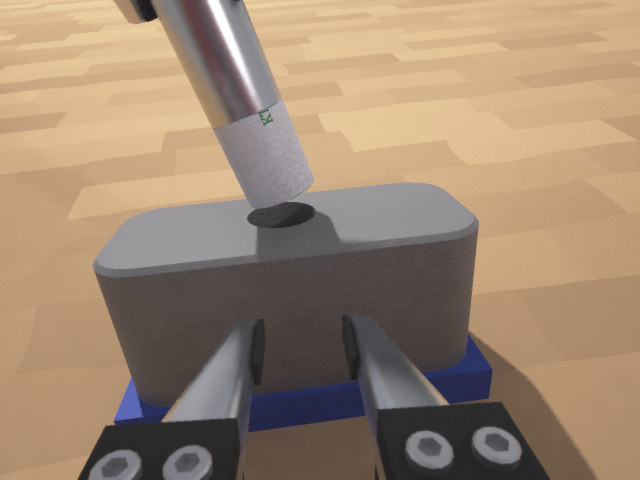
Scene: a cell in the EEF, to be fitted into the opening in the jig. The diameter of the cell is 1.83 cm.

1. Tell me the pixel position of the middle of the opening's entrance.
(281, 214)
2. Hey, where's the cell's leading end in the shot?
(282, 192)
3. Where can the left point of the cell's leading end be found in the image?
(250, 205)
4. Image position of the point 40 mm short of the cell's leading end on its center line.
(211, 32)
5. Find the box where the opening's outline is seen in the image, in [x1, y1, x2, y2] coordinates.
[247, 202, 315, 228]
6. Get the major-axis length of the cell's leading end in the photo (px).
70 px
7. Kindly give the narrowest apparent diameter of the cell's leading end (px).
21 px
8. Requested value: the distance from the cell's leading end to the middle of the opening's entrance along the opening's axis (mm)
7 mm
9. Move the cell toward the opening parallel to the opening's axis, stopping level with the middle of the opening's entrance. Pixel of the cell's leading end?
(285, 216)
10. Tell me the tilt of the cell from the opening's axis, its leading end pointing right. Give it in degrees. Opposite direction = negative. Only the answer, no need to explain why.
17
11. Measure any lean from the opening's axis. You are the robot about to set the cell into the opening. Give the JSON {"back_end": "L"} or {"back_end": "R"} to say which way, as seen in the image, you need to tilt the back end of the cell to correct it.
{"back_end": "R"}
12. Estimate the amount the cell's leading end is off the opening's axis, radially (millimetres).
2 mm
